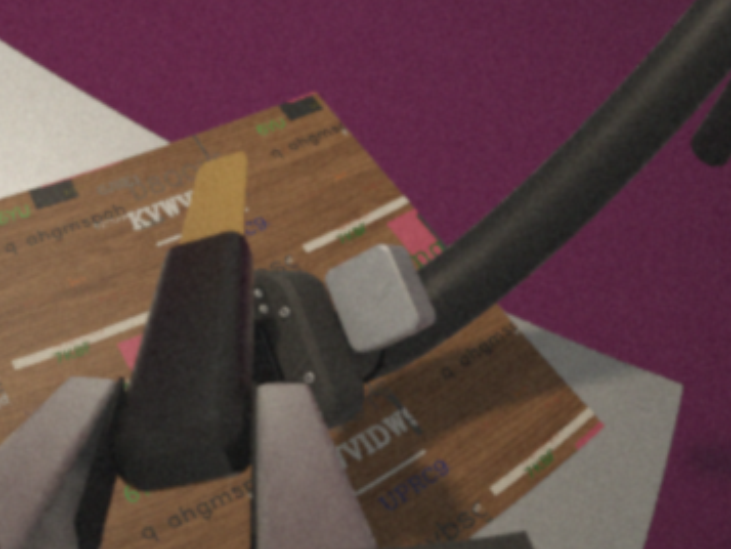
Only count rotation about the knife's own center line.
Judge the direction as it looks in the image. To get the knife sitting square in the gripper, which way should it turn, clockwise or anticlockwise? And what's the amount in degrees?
18° clockwise

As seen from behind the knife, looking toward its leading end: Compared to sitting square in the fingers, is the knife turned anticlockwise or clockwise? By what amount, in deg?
18° anticlockwise

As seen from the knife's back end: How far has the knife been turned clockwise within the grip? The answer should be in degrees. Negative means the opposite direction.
-18

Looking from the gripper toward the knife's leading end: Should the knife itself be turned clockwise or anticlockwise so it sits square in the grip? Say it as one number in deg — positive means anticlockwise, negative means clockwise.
-18
